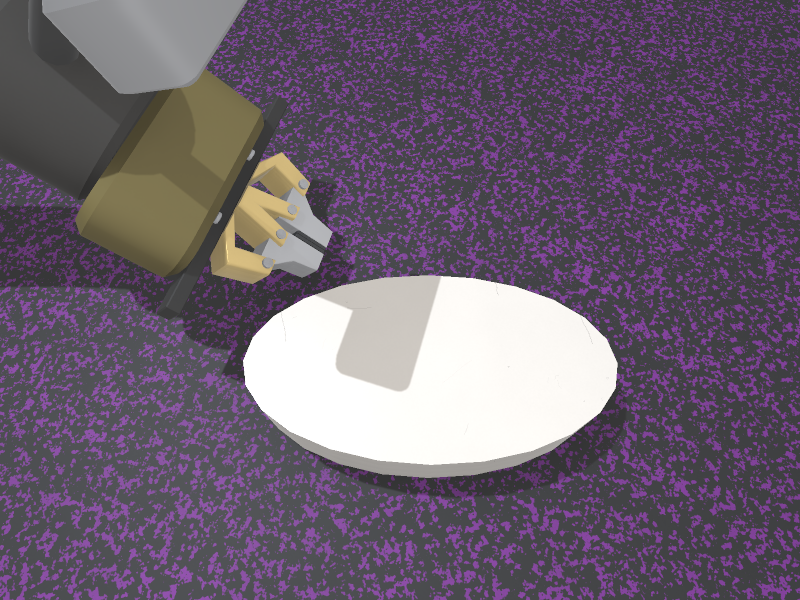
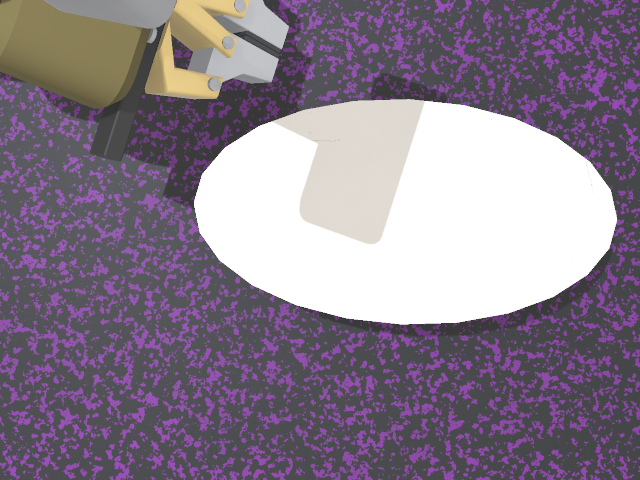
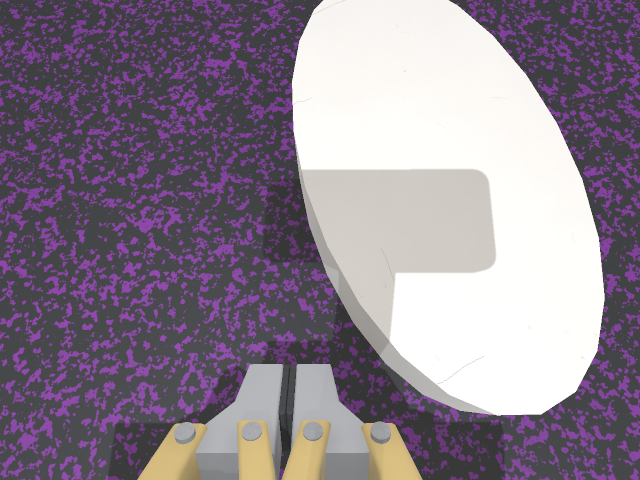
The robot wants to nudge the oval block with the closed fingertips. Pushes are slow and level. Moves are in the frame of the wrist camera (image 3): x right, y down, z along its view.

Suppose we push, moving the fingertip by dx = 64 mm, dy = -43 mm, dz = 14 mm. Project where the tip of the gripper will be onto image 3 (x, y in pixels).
(498, 230)

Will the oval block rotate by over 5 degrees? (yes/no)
yes

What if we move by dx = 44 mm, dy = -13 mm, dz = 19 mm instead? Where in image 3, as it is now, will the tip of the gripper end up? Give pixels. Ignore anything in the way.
(432, 323)

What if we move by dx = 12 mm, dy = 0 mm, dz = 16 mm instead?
(332, 366)

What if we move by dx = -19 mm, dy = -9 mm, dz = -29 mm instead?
(190, 384)
